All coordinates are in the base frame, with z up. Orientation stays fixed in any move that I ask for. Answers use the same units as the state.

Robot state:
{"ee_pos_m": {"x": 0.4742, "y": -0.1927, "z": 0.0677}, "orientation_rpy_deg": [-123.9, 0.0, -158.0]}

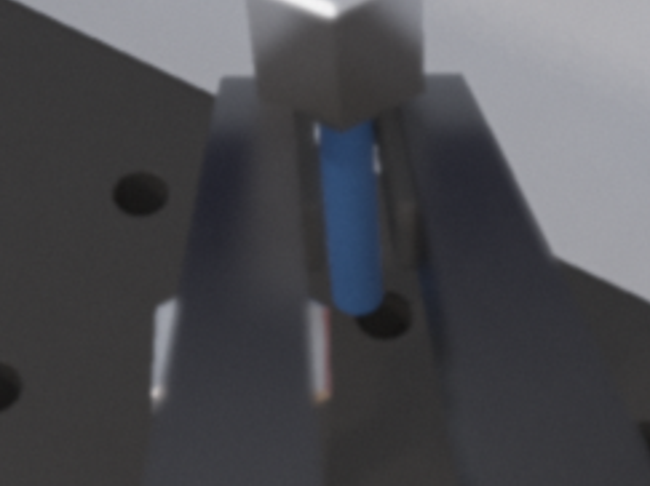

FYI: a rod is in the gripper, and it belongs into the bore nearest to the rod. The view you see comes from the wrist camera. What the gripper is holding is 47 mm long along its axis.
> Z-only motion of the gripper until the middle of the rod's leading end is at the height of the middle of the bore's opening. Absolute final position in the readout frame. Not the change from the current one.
{"x": 0.4742, "y": -0.1927, "z": 0.0643}
